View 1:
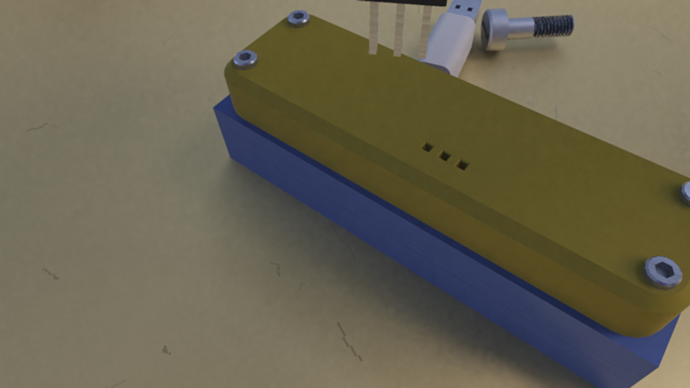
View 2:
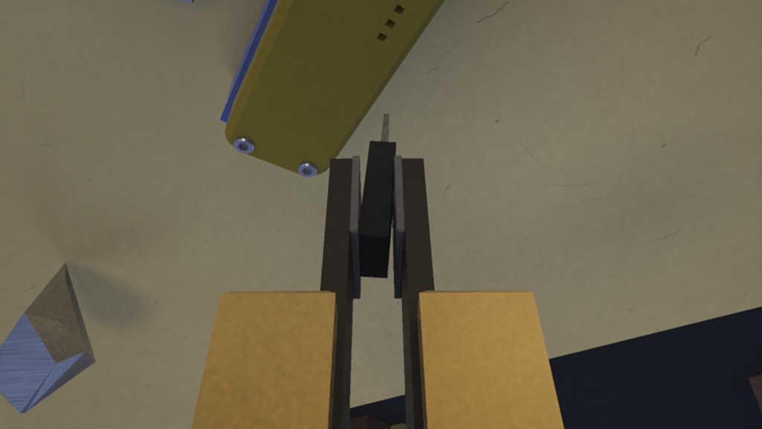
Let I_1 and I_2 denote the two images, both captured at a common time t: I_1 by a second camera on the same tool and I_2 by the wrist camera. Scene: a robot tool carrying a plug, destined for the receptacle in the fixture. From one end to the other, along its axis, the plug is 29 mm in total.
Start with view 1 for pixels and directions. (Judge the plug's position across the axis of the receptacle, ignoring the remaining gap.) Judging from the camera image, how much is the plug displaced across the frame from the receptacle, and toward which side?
8.9 mm toward the left
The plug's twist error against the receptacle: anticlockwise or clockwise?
The twist error is anticlockwise.
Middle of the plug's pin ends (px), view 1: (397, 54)
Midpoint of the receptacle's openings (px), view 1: (444, 155)
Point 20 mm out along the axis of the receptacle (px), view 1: (460, 63)
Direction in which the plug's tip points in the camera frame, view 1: [0.02, 0.62, 0.78]
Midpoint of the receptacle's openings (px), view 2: (390, 24)
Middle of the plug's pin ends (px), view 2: (386, 130)
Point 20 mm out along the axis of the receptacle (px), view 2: (387, 88)
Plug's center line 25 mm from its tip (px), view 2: (375, 235)
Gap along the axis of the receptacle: 21.0 mm
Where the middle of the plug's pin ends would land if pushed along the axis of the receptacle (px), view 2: (389, 62)
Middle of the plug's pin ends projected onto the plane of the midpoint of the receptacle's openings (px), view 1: (392, 150)
